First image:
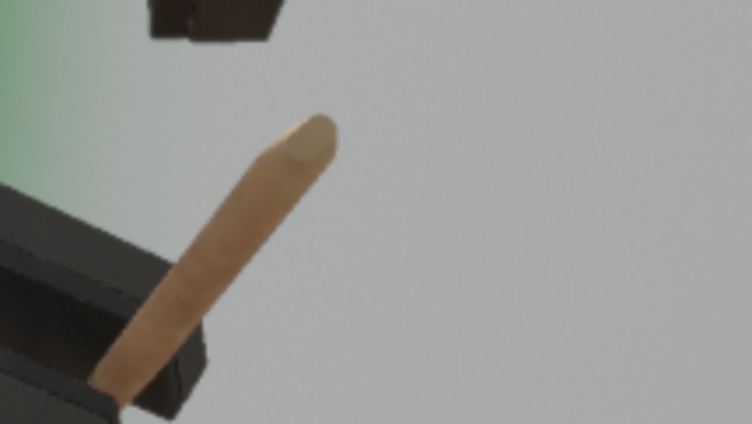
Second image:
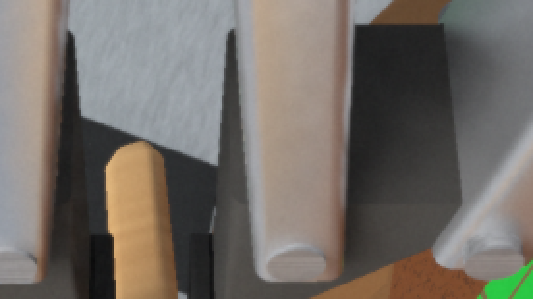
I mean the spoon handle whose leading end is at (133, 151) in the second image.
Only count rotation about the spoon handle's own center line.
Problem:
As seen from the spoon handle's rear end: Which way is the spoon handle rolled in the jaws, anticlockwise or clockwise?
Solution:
Anticlockwise
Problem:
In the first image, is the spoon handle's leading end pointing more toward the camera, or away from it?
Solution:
Toward
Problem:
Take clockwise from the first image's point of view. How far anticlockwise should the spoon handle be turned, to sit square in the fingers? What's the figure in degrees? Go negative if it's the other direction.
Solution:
16
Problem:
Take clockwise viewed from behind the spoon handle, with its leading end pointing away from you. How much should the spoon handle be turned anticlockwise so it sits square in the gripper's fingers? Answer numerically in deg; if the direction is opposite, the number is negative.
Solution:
-16
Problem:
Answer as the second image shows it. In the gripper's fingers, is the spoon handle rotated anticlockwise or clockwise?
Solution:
Anticlockwise
